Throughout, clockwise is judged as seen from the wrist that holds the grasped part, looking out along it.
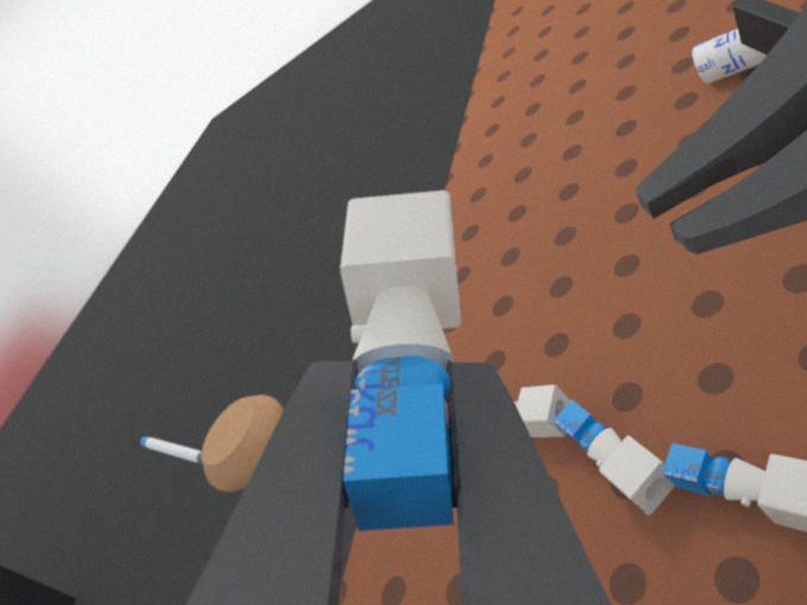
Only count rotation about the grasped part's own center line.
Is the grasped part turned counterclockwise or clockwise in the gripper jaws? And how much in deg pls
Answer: Counterclockwise, 7°
